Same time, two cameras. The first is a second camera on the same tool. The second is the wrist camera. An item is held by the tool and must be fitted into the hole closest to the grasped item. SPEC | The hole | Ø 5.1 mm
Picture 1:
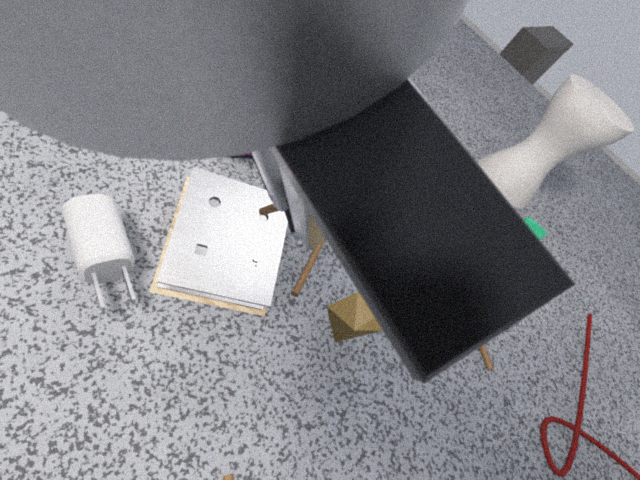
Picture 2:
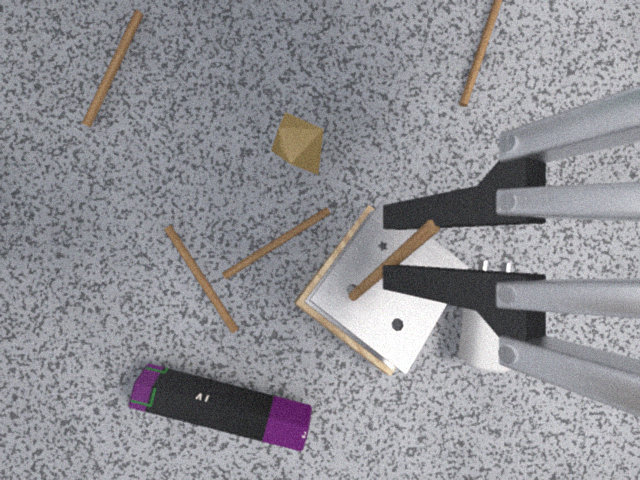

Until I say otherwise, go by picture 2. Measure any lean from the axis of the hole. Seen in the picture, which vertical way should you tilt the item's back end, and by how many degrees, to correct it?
Down, 12.5°

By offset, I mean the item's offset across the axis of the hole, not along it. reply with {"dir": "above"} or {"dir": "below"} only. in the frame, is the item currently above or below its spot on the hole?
{"dir": "below"}

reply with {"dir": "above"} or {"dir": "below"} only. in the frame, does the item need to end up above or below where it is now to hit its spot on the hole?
{"dir": "above"}

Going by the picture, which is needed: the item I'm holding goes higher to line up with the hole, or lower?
higher

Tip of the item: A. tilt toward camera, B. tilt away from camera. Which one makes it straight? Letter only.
B

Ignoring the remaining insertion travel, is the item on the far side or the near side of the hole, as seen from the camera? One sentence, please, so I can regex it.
It is on the near side.

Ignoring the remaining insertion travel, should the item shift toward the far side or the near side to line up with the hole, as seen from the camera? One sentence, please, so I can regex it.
It should shift toward the far side.
